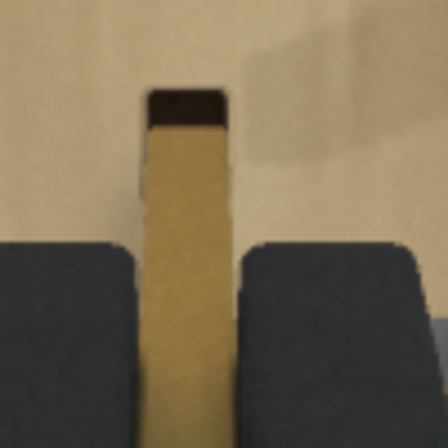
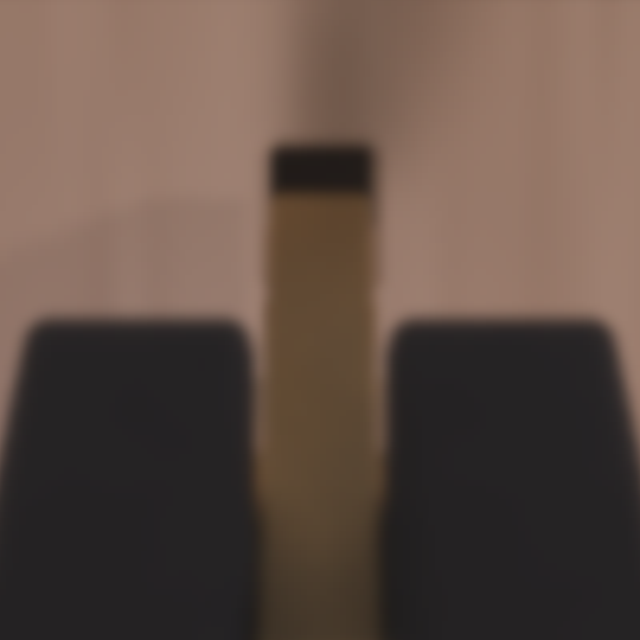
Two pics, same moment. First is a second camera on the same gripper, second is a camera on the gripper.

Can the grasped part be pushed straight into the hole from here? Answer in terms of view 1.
Yes. It's lined up and straight, so guide it straight in.
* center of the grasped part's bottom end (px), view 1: (188, 183)
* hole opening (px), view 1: (186, 147)
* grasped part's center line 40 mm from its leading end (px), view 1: (188, 417)
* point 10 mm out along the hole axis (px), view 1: (186, 193)
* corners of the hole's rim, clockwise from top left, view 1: (145, 91), (228, 91), (227, 203), (145, 203)
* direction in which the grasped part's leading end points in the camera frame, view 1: [0.00, -0.34, 0.94]
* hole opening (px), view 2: (321, 218)
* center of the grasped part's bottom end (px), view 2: (320, 266)
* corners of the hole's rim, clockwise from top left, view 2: (267, 145), (375, 145), (374, 290), (268, 290)
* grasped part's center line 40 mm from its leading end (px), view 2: (320, 576)
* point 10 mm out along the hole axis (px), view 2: (321, 278)
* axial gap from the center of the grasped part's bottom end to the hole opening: 8 mm
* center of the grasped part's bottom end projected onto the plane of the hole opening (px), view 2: (320, 218)
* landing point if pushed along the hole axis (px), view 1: (188, 147)
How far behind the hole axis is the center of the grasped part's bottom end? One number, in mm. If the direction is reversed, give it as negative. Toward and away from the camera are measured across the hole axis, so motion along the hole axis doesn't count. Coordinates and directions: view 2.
0
